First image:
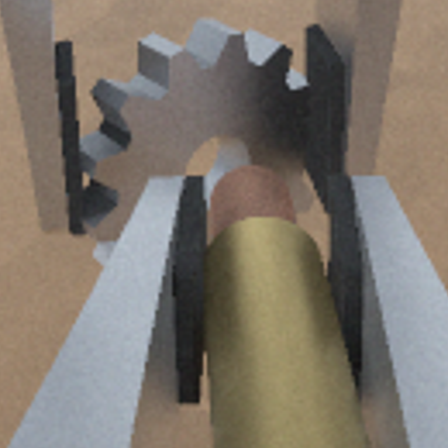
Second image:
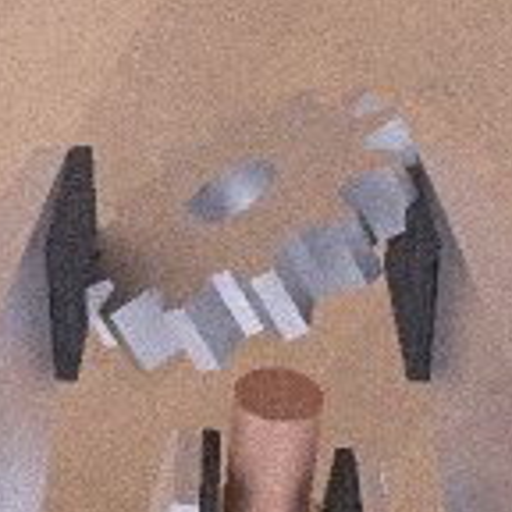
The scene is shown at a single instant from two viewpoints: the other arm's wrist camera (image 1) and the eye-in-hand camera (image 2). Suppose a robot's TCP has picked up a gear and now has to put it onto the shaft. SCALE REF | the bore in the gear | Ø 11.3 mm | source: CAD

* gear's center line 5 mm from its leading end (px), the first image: [198, 160]
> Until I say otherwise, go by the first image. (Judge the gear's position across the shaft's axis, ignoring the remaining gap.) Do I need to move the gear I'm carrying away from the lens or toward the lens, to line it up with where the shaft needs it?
I need to move it toward the lens.
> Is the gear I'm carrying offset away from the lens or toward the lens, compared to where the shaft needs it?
It's offset away from the lens.
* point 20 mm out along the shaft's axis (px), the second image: [295, 243]
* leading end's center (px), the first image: [217, 172]
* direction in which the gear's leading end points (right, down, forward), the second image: [0.47, 0.80, 0.37]
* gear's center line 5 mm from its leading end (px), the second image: [240, 212]
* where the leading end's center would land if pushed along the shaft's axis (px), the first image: [223, 228]
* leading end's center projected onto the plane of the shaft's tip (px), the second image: [248, 373]
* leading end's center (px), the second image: [261, 247]
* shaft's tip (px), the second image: [278, 394]
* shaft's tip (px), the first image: [250, 201]
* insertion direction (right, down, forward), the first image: [0.07, 0.43, -0.90]
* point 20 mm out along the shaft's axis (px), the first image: [240, 139]
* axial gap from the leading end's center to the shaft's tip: 1.71 cm
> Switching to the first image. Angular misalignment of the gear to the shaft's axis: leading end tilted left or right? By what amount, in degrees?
right, 31°
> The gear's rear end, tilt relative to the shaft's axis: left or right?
left
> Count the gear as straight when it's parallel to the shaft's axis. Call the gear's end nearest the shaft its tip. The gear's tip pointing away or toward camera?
away
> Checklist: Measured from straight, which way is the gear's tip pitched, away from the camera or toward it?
The tip is pitched 5° away from the camera.
